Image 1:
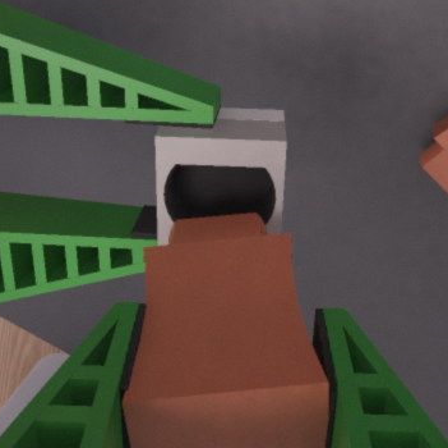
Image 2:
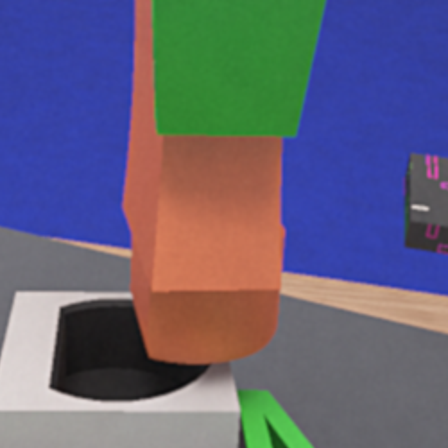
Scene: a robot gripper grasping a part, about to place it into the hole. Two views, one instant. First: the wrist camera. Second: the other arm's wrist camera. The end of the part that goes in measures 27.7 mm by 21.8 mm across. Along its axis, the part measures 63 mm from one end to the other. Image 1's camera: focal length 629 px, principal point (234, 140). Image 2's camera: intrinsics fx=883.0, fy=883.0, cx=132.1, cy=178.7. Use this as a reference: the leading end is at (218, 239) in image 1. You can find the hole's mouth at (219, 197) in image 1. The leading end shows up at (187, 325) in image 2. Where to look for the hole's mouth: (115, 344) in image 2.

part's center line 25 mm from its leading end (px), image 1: (221, 296)
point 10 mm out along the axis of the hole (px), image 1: (217, 215)
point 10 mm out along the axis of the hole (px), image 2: (116, 288)
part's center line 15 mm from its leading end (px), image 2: (192, 234)
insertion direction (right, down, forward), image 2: [-0.02, 0.94, 0.35]
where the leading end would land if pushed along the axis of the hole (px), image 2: (186, 345)
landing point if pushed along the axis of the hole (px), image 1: (219, 232)
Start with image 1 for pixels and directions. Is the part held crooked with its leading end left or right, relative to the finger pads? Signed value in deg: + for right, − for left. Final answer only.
-4
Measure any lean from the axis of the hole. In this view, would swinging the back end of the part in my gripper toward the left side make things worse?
No
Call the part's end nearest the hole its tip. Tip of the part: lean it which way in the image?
Right
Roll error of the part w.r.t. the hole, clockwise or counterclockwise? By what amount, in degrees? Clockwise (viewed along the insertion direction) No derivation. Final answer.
6° counterclockwise
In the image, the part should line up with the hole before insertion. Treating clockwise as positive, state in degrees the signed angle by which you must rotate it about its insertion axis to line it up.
+6°
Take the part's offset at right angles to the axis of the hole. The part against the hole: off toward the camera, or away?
away
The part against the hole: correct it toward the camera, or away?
toward the camera
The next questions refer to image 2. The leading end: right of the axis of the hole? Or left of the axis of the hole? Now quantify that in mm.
11.3 mm right
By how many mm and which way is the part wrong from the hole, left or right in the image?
11.3 mm right
